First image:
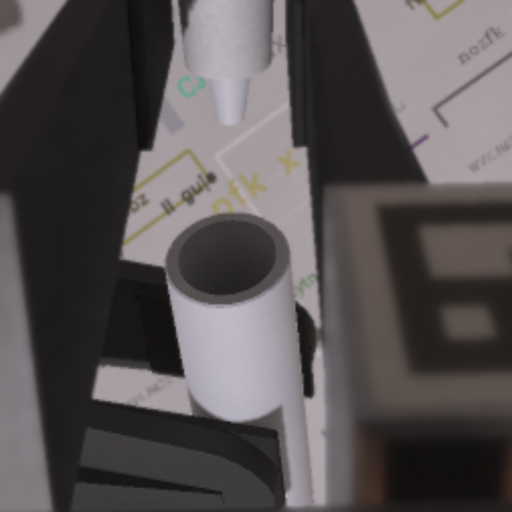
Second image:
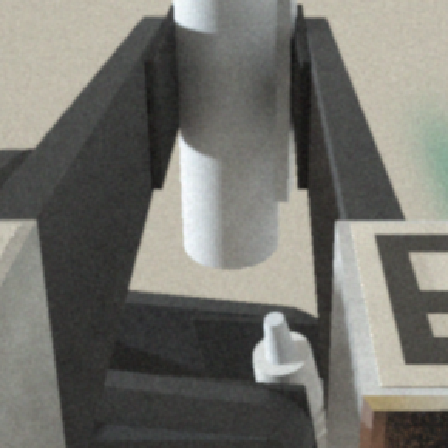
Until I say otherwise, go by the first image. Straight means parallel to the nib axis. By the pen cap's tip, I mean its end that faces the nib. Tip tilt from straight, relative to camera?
10° toward the camera.
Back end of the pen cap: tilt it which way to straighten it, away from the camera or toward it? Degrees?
Toward the camera, 10°
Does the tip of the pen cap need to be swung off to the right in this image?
Yes.
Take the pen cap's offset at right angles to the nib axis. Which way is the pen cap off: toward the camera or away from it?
Toward the camera, 4.5 mm.
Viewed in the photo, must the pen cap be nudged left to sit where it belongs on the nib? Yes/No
No
